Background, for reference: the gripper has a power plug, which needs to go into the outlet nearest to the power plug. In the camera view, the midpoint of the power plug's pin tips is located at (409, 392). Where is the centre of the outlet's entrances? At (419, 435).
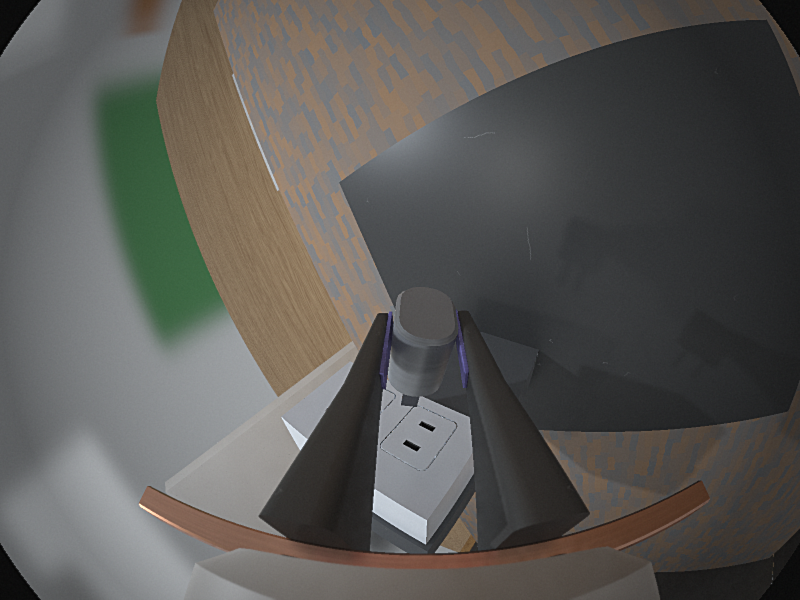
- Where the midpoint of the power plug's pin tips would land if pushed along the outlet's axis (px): (411, 425)
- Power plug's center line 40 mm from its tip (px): (425, 317)
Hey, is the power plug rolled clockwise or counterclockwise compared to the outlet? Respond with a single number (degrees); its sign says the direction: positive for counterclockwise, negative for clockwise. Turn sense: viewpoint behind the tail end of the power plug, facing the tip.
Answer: 33
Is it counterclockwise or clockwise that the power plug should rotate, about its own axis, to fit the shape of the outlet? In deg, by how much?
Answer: Clockwise, 33°
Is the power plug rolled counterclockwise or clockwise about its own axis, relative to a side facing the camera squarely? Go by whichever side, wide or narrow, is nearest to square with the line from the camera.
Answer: Counterclockwise
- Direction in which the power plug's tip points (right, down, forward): [-0.10, 0.80, 0.59]
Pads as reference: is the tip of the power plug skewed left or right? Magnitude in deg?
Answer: Left, 10°
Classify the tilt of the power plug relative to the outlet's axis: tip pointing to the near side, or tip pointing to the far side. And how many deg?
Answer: Far side, 7°
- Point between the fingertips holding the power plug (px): (423, 318)
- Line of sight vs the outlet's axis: 33°
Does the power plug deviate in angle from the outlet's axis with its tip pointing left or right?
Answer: Left
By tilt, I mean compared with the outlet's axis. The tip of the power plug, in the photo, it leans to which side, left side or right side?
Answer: left
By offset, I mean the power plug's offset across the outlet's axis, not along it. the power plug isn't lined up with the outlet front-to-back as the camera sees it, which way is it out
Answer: back, away from the camera
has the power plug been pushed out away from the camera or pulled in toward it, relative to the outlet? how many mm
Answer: pushed out away from the camera, 6 mm
